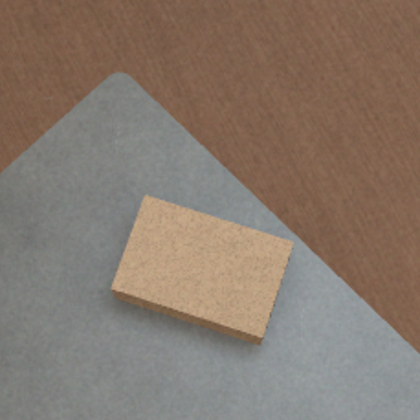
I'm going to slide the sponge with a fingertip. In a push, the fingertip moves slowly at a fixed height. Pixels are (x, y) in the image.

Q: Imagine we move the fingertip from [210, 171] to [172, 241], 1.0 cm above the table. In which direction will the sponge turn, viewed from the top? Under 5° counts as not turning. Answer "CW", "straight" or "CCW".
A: CCW
